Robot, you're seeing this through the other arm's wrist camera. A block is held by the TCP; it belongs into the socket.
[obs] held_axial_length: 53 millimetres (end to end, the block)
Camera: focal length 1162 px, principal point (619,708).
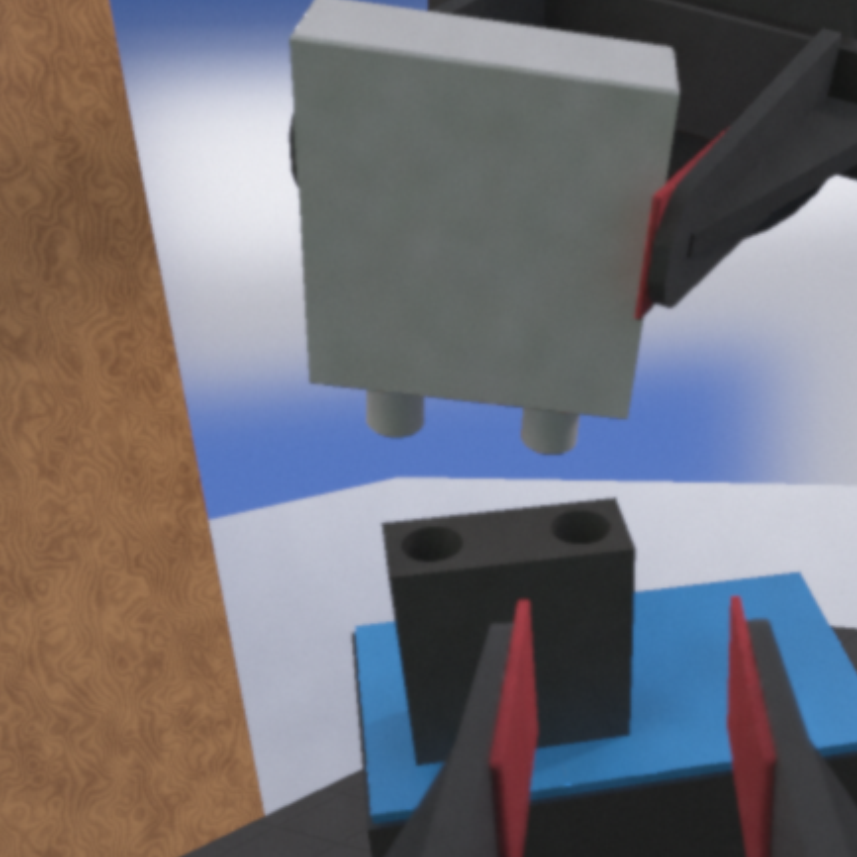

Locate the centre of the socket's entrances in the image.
(507,535)
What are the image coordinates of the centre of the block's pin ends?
(472,433)
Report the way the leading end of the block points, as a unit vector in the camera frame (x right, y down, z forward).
[-0.13, 0.71, 0.70]
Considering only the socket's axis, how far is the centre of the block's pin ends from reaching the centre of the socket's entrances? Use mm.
13 mm
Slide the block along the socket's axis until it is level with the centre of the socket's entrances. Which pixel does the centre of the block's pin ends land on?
(478,507)
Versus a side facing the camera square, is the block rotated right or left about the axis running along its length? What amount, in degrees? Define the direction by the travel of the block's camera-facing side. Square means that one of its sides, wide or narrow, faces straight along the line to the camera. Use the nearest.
Left, 3.0°
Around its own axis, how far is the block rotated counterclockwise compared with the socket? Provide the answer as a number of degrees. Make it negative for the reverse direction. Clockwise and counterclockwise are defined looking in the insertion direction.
-11.8
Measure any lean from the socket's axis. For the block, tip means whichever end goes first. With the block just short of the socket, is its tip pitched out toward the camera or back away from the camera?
Back away from the camera
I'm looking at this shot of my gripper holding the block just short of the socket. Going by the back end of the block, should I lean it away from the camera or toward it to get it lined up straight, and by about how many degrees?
Away from the camera, 2.1°
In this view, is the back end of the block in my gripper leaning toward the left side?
No
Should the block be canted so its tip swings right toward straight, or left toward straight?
Right
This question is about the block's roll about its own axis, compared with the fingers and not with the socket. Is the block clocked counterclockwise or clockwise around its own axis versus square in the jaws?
Counterclockwise
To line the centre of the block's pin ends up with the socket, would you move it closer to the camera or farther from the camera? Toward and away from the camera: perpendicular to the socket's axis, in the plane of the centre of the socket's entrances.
Closer
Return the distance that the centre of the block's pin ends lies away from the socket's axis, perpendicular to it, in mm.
9 mm
